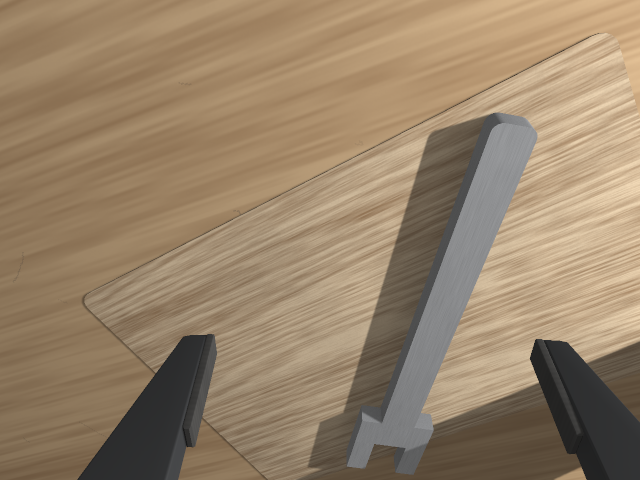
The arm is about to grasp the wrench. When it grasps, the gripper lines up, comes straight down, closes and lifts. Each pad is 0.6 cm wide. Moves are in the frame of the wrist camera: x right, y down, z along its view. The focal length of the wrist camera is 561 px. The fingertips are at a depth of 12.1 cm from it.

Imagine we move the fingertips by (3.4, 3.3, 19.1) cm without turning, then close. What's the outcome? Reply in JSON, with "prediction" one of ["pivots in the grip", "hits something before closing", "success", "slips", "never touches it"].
{"prediction": "success"}

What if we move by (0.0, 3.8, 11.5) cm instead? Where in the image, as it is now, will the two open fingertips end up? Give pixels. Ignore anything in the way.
(267, 383) and (429, 386)

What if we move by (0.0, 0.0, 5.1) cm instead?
(246, 312) and (468, 315)

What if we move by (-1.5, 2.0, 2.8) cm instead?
(178, 398) and (434, 402)

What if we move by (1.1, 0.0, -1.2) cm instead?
(262, 354) and (613, 360)
